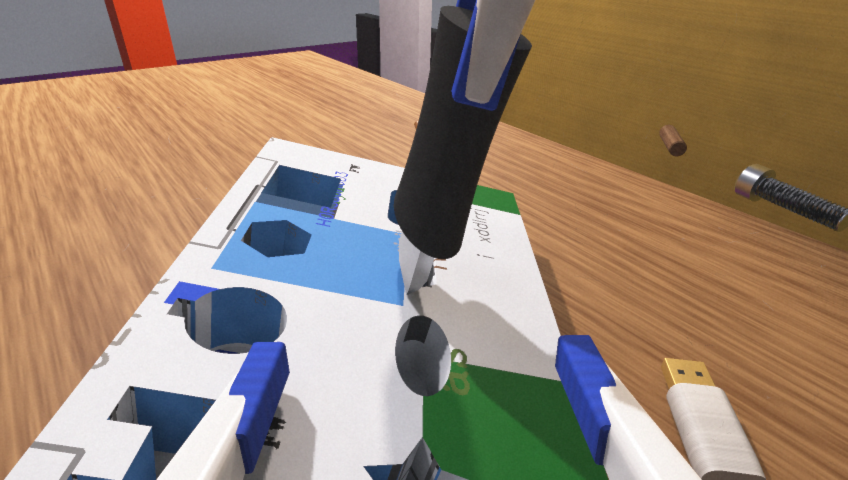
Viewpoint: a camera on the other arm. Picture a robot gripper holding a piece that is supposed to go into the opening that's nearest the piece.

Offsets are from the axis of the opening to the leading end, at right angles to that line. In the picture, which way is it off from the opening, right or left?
left
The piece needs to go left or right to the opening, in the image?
Right
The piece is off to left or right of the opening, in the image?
Left
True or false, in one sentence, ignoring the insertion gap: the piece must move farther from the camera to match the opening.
True, it must move farther from the camera.
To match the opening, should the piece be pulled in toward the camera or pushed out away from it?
Pushed out
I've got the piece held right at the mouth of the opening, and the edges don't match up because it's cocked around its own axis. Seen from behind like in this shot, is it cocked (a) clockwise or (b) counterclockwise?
b
